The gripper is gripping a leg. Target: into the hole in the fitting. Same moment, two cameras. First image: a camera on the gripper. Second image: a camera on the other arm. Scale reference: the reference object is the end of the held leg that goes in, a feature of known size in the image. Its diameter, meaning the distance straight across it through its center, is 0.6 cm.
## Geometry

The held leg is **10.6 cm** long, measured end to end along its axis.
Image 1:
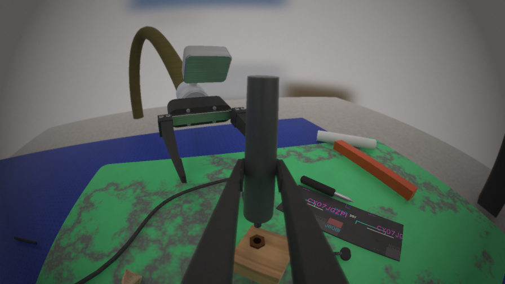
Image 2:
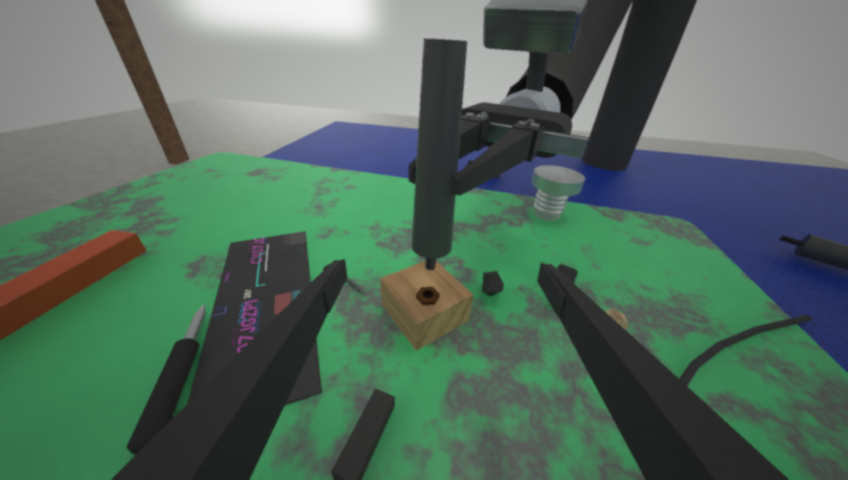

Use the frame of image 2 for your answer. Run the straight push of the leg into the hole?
Yes. It's lined up and straight, so guide it straight in.

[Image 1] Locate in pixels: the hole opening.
(257, 240)

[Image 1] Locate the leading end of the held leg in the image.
(257, 225)

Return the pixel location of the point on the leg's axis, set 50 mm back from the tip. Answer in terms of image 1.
(260, 172)

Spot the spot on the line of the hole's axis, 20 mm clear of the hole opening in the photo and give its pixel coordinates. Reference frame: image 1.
(258, 226)

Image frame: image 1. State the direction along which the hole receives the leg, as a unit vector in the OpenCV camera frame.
[-0.01, 0.91, 0.41]

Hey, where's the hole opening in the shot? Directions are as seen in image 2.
(427, 294)

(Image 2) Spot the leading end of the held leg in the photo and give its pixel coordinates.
(430, 267)

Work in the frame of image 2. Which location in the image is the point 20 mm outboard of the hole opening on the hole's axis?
(429, 268)

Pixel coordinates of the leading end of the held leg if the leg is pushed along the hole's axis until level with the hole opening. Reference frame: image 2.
(428, 294)

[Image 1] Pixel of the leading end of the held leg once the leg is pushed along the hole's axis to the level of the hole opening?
(256, 240)
